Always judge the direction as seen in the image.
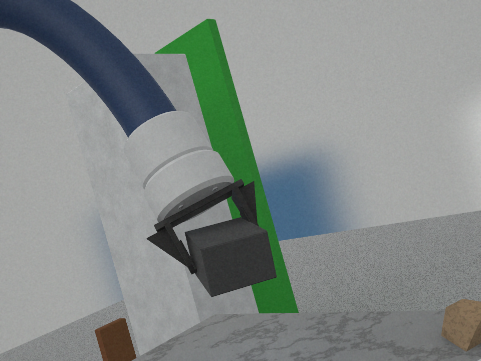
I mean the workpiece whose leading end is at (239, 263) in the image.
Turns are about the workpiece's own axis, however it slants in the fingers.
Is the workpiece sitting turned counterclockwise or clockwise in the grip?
clockwise
